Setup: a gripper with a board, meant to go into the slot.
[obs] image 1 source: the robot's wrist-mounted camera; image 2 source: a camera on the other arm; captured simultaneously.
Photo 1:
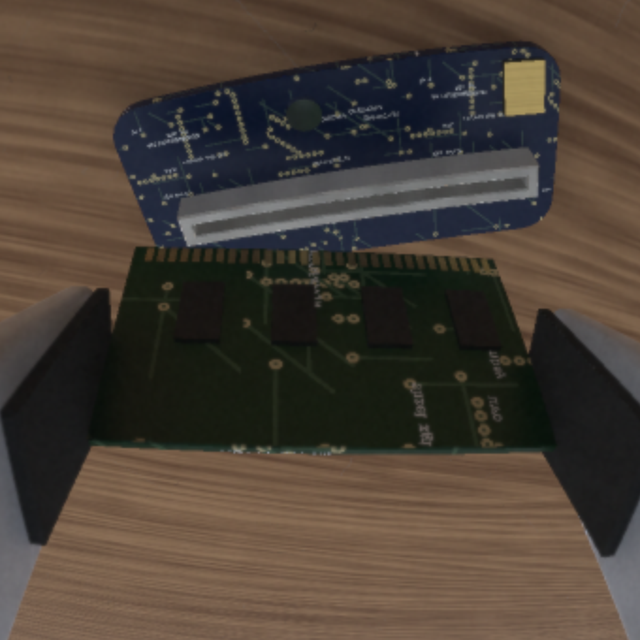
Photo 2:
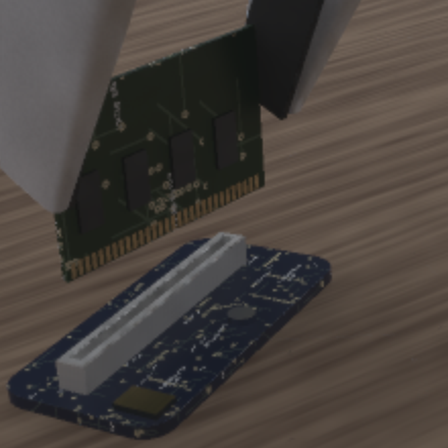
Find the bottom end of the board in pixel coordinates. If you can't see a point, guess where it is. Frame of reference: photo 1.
(318, 253)

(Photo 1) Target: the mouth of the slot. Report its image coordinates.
(361, 204)

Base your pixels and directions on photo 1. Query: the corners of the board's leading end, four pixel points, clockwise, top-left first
(141, 246), (487, 257), (485, 264), (142, 253)

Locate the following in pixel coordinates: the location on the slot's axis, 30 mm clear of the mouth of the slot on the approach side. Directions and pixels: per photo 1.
(381, 320)

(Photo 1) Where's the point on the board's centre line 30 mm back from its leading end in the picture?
(328, 392)

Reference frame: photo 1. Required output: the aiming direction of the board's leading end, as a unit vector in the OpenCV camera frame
[0.02, -0.73, 0.68]

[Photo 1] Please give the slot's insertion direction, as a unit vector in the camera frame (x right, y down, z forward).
[0.02, -0.73, 0.68]

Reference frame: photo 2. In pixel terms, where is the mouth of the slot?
(157, 292)

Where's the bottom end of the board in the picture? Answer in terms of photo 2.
(169, 231)

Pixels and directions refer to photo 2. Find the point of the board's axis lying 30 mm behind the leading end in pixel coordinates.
(157, 105)

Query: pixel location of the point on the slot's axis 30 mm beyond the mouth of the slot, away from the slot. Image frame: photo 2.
(144, 169)

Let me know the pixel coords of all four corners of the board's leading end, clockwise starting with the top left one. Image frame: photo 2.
(66, 279), (257, 186), (262, 187), (71, 281)

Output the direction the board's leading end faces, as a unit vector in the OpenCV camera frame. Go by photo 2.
[0.09, 0.89, 0.46]

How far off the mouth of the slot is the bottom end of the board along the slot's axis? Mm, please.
11 mm

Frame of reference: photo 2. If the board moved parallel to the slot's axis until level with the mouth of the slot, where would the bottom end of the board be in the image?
(174, 276)

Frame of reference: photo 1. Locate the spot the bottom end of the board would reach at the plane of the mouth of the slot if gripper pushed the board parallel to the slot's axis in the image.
(315, 214)

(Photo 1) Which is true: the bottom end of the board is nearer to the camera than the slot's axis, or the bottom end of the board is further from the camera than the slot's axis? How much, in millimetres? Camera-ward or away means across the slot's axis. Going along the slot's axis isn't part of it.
further, 1 mm

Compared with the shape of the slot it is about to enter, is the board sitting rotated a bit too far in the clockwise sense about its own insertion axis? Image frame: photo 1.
Yes

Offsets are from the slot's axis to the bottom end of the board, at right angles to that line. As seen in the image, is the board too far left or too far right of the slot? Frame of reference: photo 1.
Too far left

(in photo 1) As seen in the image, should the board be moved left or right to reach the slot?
Right
